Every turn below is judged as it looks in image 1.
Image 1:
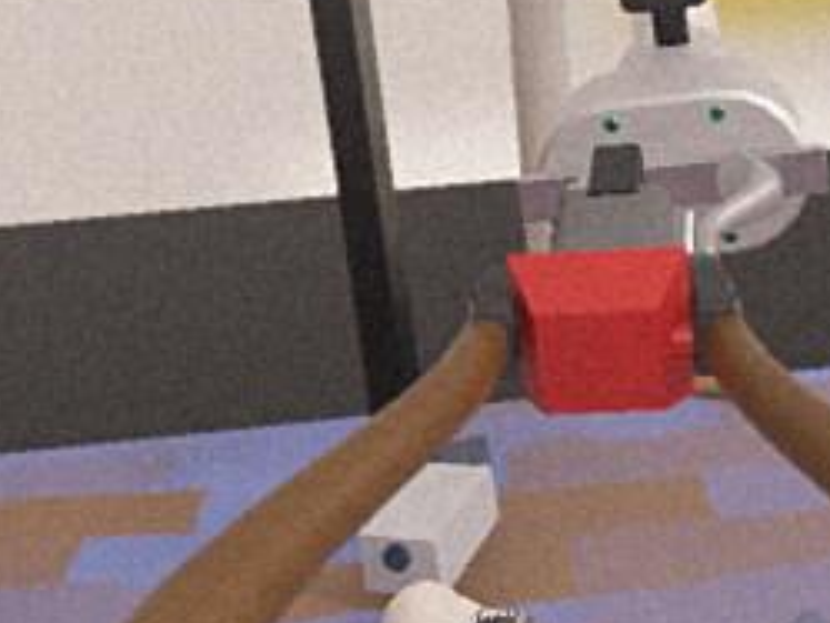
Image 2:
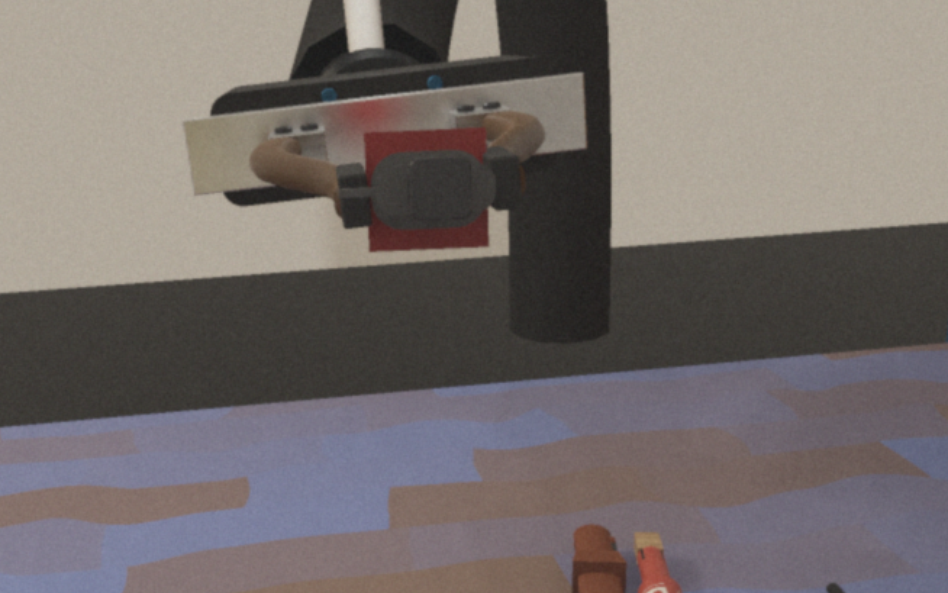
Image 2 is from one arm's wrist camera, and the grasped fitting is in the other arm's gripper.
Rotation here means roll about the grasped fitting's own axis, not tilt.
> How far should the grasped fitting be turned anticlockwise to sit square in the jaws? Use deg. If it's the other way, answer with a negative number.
-4
